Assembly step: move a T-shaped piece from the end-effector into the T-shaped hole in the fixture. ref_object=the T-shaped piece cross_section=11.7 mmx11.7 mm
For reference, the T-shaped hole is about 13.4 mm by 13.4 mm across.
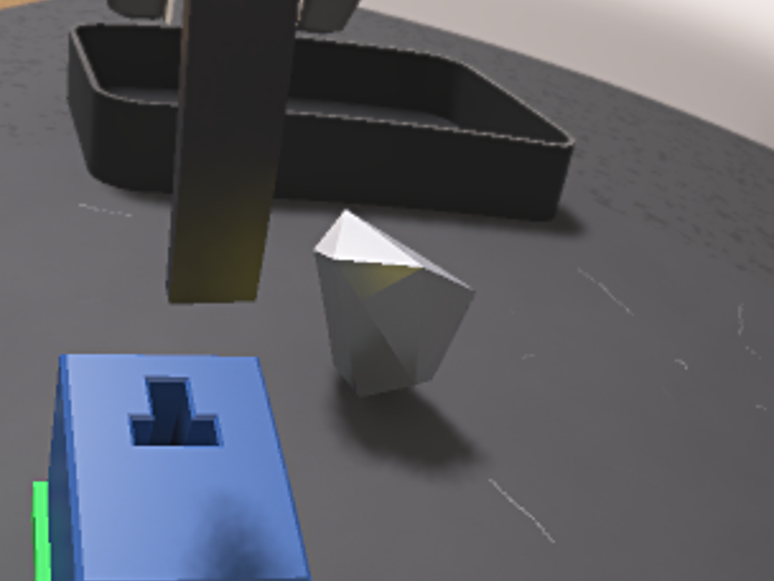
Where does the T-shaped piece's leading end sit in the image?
(205,276)
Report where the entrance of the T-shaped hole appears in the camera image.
(172,410)
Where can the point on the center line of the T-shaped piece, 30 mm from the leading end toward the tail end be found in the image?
(224,85)
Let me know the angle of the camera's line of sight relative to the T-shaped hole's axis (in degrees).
42°
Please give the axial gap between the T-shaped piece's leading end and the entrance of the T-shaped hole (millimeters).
29.1 mm
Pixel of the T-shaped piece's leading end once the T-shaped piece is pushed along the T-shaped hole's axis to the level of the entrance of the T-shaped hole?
(173,415)
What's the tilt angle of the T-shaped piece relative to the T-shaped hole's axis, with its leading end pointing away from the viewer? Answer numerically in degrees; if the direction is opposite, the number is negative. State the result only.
+2
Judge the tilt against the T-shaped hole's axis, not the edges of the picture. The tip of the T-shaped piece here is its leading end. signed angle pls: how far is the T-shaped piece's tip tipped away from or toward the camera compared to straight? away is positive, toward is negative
+2°
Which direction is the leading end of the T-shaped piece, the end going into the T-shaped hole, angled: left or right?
right
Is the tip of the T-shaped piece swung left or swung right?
It's swung right.
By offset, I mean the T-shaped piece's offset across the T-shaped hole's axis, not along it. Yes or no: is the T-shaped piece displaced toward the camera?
Yes
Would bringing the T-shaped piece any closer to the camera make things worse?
Yes
